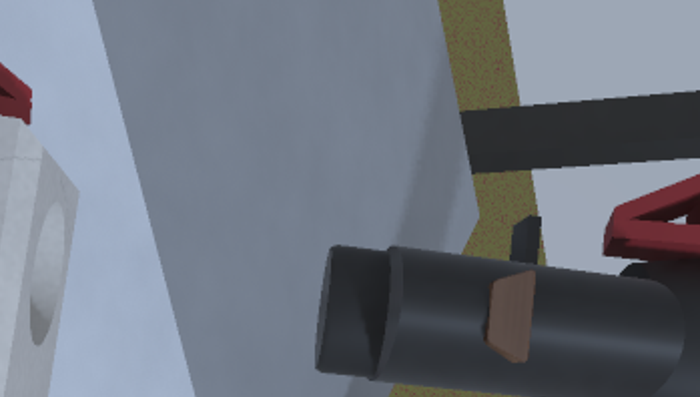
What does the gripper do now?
Shift the gripped component 0.38 cm closer to the camera. Then push it straight in.
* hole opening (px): (48, 273)
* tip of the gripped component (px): (322, 307)
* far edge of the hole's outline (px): (61, 275)
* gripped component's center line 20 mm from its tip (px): (498, 328)
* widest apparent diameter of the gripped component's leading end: 122 px
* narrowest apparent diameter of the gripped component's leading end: 8 px
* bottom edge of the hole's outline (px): (38, 345)
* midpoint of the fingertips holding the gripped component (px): (597, 340)
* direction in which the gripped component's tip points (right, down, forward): [-0.96, -0.12, -0.24]
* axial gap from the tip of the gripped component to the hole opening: 2.75 cm
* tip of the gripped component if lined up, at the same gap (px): (325, 306)
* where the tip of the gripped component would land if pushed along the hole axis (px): (55, 276)
